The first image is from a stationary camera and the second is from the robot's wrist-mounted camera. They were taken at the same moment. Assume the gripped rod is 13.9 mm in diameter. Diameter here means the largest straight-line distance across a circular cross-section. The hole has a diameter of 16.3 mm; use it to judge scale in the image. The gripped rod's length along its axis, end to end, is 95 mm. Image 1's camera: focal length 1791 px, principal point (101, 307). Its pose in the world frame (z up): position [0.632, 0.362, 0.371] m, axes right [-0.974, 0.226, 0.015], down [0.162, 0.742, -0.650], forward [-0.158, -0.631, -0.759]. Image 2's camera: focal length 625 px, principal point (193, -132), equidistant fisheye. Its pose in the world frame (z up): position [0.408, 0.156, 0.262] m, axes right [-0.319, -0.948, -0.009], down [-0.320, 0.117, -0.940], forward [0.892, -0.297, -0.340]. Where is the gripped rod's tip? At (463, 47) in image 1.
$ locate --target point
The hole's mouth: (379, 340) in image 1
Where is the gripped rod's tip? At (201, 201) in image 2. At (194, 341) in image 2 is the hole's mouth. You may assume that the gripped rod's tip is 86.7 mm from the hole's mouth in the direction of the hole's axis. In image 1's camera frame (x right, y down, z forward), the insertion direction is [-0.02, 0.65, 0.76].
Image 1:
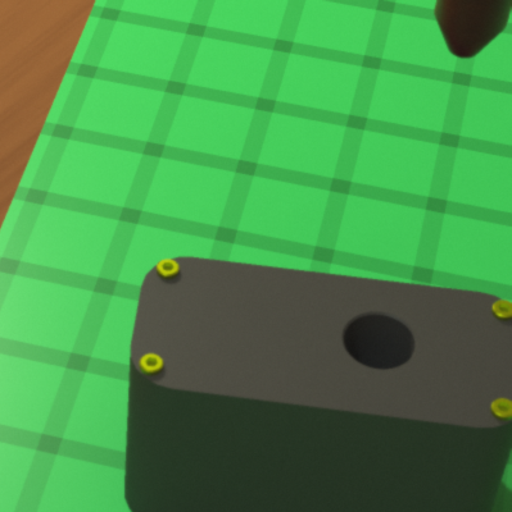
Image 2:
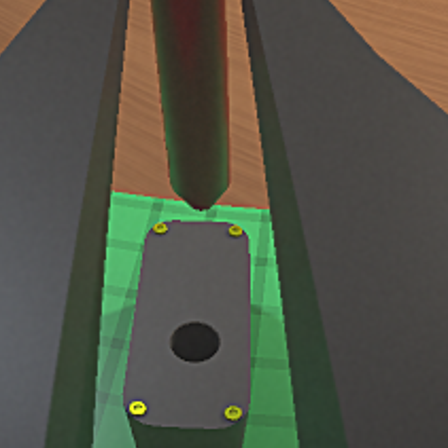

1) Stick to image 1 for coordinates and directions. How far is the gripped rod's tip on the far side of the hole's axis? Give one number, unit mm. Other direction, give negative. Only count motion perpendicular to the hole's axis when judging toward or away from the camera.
3.0
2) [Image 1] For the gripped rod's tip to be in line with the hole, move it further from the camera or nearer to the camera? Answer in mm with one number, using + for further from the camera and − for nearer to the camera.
-3.0
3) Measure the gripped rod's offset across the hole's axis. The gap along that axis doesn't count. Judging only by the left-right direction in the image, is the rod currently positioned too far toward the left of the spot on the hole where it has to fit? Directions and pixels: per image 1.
No
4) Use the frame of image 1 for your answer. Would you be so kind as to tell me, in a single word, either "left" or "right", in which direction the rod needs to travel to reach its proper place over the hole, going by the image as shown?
left
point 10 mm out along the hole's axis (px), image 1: (385, 311)
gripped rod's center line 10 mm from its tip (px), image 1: (472, 8)
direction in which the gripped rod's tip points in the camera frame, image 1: [-0.02, 0.62, 0.79]
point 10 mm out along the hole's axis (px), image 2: (194, 329)
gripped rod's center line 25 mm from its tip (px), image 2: (196, 128)
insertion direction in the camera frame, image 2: [0.01, 0.94, 0.34]
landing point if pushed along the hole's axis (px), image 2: (201, 352)
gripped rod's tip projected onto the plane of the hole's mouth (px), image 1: (399, 334)
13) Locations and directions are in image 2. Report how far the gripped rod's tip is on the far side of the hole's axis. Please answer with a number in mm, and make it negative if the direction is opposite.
-4.6
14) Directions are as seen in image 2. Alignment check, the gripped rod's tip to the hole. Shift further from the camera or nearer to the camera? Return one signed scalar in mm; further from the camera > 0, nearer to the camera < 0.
4.6
